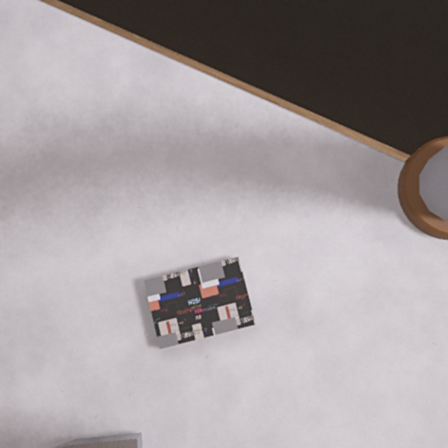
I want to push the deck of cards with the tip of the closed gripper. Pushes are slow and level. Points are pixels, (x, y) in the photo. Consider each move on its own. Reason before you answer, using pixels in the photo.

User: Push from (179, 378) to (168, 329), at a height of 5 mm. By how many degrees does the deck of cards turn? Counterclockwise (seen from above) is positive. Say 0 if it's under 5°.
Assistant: Center of mass: (200, 302)
Looking along the push, its line passes 32 mm left of the center of mass.
Pushing on the left turns it clockwise.
Answer: -15

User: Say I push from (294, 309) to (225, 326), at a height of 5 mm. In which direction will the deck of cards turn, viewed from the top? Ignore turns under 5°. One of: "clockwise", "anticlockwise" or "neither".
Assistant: Center of mass: (200, 302)
Looking along the push, its line passes 25 mm left of the center of mass.
Pushing on the left turns it clockwise.
Answer: clockwise
